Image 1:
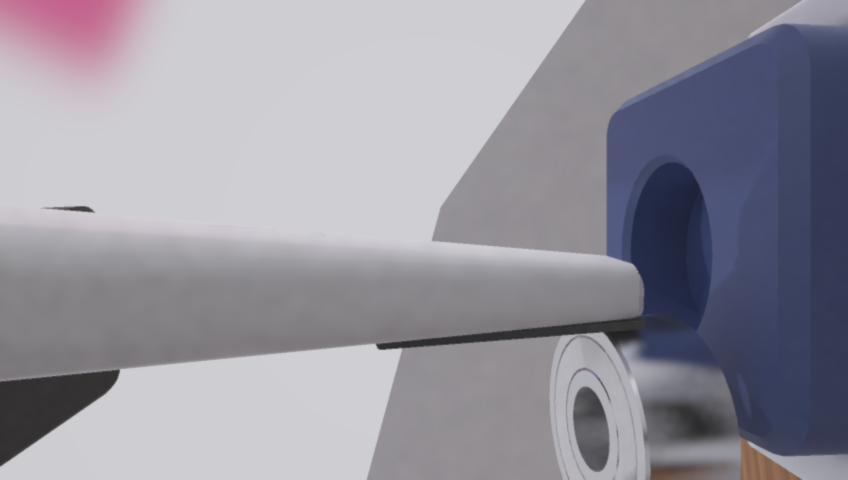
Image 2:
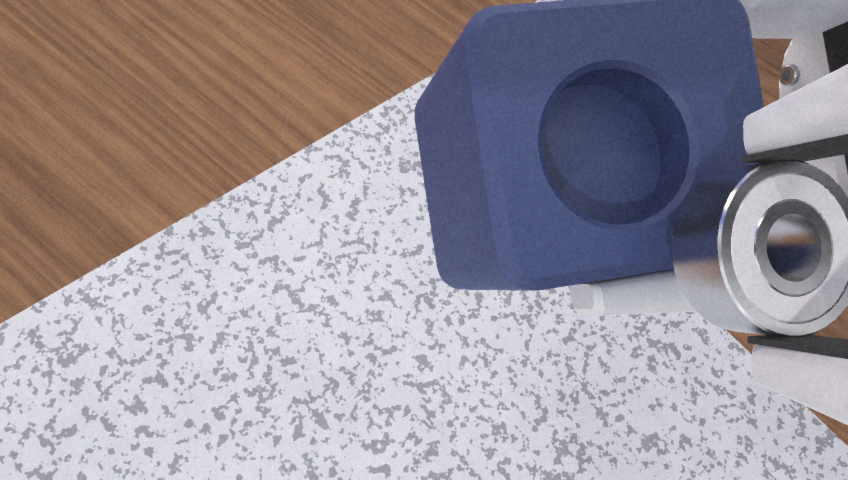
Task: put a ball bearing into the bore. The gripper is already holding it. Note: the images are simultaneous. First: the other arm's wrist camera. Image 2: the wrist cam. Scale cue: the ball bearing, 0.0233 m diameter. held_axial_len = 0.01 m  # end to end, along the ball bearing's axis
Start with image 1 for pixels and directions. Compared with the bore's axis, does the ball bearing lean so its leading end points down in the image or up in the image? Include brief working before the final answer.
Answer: Leading end at [671, 420]
10 mm back along its center line: [585, 429]
If it were straight, that would be at [582, 423]
The difference has a component of 4.4 px down in the image
At about 9.61 px/mm, that's 4.4 / 9.61 = 0.5 mm
Its tail end leans asin(0.5 / 10) = 3° that way, so its leading end points up in the image
Answer: up
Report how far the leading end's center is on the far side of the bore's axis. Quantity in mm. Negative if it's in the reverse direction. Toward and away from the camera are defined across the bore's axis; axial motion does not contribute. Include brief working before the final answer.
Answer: Image 1: leading end at [671, 420], bore at [660, 253]
Image 2: leading end at [741, 250], bore at [620, 144]
Let g be the gap along the axis, d the offset away from image 1's camera, and s the offset downward in image 1
s ≈ 19.6 mm
In image 1 it looks -0.9 mm out along the axis: 0.91 g + 0.42 d - 0.05 s = -0.9
In image 2 it looks 9.4 mm out along the axis: 0.48 g - 0.87 d - 0.12 s = 9.4
Solving: g = 5.0 mm, d = -10.7 mm
Answer: -10.7
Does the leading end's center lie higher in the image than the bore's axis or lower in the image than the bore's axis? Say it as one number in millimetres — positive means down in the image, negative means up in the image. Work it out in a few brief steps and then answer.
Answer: Leading end at [671, 420], bore at [660, 253]
Gap along the axis ≈ 5.0 mm
Pushed straight in, it lands at [714, 419]
Its miss has a component of 165.7 px down in the image
Scale that way ≈ 8.44 px/mm
Offset = 165.7 / 8.44 = 19.6 mm
Answer: 19.6
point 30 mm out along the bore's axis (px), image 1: [430, 254]
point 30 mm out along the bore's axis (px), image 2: [752, 85]
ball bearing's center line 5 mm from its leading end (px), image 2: [768, 248]
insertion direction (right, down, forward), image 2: [-0.18, 0.07, 0.98]
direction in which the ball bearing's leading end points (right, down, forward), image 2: [-0.28, 0.05, 0.96]
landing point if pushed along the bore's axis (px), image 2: [720, 251]
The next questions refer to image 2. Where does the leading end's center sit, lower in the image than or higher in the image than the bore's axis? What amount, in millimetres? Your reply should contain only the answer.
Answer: lower, 19.0 mm
